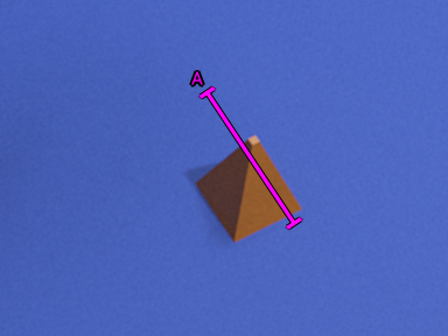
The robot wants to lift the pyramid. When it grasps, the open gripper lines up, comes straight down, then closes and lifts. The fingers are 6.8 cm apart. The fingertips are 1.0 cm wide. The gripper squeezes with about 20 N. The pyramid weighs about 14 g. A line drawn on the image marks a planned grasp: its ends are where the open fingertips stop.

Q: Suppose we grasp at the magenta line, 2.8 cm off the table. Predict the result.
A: It's held firmly, and lifts cleanly.
